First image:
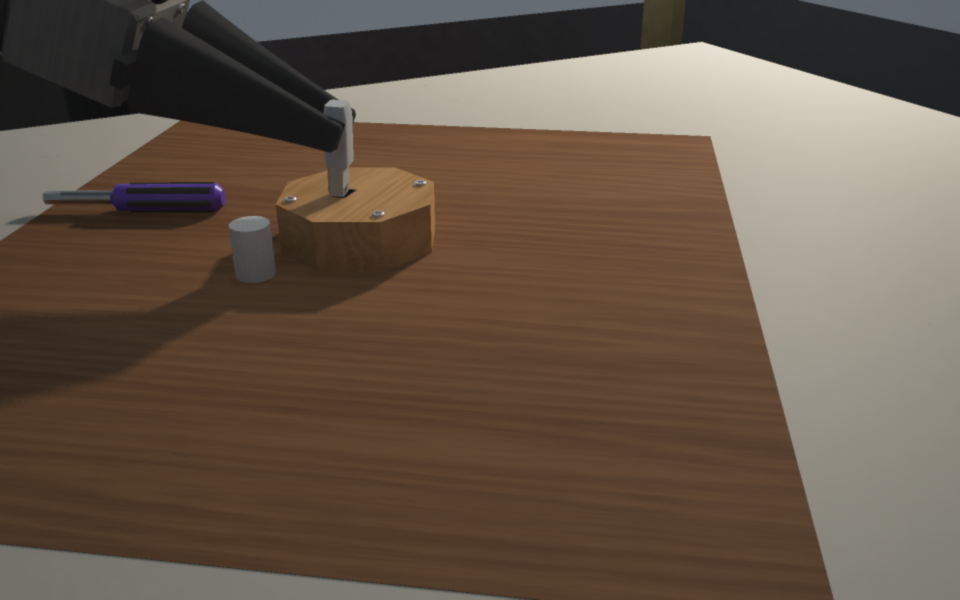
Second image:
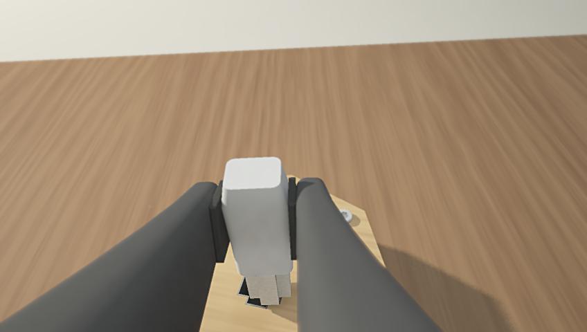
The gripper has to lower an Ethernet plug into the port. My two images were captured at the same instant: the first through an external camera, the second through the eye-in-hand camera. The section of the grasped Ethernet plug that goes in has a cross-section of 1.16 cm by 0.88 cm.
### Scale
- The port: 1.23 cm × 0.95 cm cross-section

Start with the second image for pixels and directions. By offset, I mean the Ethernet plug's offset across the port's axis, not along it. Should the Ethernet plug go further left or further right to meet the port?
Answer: left
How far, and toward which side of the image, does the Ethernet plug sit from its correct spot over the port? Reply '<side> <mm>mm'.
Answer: right 2mm
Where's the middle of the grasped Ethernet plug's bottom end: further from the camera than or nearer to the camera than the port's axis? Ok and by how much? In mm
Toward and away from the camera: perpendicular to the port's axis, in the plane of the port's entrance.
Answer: 2 mm nearer
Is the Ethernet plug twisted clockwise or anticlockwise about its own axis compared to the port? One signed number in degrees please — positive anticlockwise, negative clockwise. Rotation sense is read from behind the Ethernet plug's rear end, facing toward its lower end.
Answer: 15
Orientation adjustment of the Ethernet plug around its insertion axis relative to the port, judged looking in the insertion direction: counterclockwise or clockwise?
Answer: clockwise
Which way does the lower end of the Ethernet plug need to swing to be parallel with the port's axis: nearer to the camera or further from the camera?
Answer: Further
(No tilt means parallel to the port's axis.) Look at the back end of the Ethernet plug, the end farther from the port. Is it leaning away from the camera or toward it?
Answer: Away
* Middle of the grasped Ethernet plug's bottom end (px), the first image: [340, 192]
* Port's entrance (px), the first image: [344, 193]
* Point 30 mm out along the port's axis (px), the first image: [339, 135]
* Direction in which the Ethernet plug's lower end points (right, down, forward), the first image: [-0.04, 0.88, 0.47]
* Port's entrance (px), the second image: [262, 286]
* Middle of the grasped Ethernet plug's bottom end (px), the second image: [270, 287]
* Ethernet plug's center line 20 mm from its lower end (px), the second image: [264, 245]
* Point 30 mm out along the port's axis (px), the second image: [250, 224]
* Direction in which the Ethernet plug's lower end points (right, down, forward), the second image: [0.05, 0.75, 0.66]
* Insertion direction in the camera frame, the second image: [0.04, 0.72, 0.69]
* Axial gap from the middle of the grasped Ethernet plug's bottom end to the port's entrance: 1 mm
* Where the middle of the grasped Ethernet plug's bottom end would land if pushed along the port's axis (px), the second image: [271, 289]
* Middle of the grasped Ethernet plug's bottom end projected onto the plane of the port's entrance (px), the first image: [340, 194]
